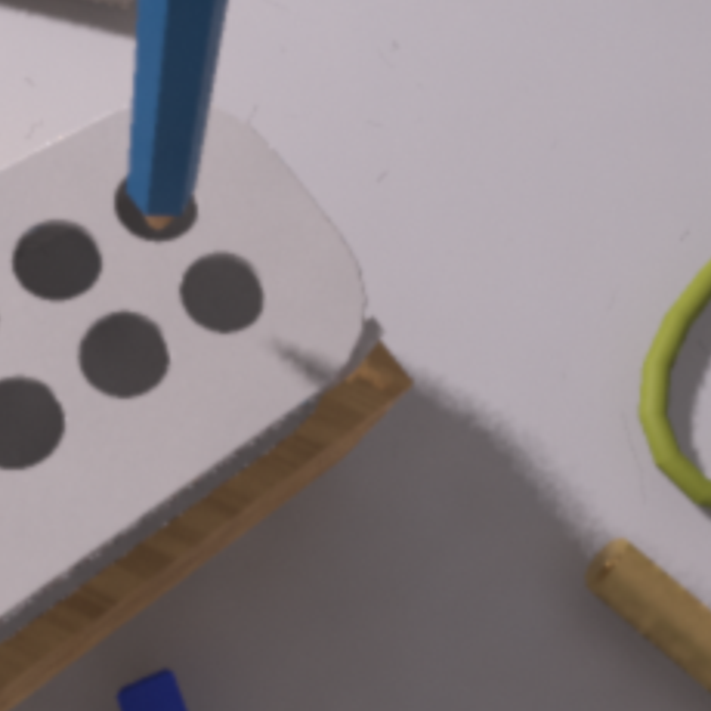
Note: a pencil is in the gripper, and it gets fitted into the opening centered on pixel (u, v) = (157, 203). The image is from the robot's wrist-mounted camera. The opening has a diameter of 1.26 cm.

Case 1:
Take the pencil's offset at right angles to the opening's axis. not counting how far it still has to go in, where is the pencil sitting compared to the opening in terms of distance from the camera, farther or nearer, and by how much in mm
nearer, 10 mm
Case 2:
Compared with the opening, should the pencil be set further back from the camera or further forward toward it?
Further back
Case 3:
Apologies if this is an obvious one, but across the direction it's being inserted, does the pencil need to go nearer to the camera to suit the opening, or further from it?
further
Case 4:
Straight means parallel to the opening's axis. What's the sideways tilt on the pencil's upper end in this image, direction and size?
Left, 2°
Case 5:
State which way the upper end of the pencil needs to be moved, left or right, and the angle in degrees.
Right, 2 degrees
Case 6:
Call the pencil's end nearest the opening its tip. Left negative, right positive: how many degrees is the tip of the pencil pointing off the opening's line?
2°
